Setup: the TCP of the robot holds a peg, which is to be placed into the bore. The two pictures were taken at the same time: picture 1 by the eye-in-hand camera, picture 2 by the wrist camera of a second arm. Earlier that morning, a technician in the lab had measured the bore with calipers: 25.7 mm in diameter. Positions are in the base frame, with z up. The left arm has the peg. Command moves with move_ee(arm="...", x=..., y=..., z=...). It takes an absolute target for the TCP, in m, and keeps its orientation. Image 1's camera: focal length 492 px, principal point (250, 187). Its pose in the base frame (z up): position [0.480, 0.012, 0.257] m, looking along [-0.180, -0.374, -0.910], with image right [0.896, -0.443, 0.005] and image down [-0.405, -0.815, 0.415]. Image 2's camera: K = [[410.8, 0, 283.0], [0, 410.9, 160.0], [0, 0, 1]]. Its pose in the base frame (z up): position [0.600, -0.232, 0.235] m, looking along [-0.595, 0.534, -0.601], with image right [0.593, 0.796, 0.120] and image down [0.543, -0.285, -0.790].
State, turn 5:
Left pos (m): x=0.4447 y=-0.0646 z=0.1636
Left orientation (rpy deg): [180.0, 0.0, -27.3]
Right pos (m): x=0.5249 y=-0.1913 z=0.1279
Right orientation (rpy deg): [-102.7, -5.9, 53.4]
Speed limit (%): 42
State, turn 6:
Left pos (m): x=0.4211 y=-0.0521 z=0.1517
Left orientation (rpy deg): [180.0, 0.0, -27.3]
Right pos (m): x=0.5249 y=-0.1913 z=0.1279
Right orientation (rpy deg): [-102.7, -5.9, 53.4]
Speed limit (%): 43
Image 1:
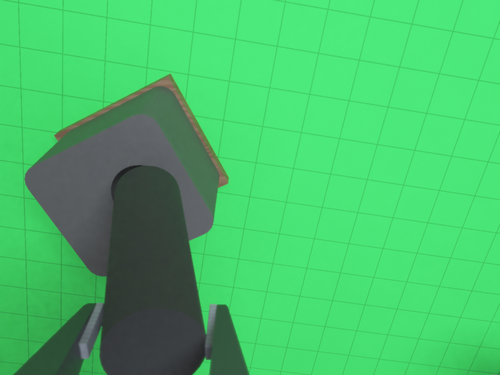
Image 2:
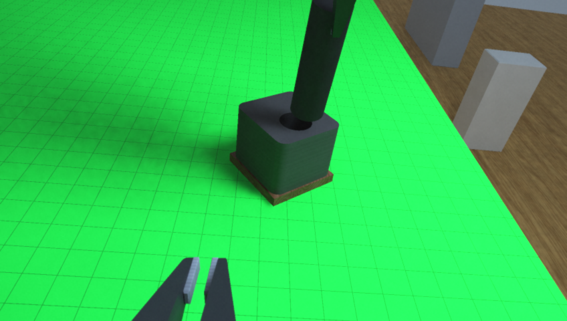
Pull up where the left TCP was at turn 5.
x=0.4447 y=-0.0646 z=0.1636
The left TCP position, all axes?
x=0.4211 y=-0.0521 z=0.1517
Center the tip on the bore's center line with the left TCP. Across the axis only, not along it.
move_ee(arm="left", x=0.4137, y=-0.0546, z=0.1517)
